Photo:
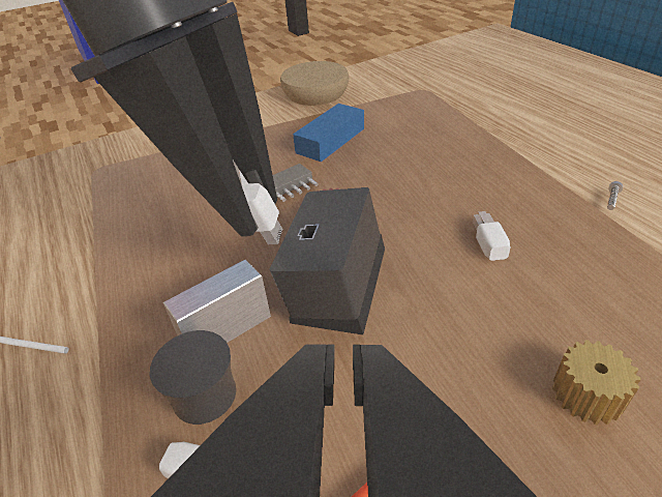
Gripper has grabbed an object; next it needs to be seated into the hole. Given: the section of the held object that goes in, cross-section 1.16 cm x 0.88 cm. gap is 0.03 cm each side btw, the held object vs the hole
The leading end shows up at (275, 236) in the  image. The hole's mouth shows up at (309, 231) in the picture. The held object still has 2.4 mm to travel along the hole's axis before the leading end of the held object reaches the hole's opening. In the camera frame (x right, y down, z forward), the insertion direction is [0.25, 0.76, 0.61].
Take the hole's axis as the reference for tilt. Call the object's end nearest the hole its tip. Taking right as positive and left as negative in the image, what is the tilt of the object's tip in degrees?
6°
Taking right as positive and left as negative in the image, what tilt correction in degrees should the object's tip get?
-6°
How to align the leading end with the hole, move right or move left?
right
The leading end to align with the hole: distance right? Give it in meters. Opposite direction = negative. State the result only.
0.0199
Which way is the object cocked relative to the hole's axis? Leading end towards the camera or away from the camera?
away
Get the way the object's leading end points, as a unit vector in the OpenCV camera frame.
[0.29, 0.59, 0.75]
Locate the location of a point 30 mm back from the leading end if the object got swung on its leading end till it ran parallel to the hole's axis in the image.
(258, 195)
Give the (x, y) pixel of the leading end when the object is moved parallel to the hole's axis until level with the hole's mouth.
(276, 240)
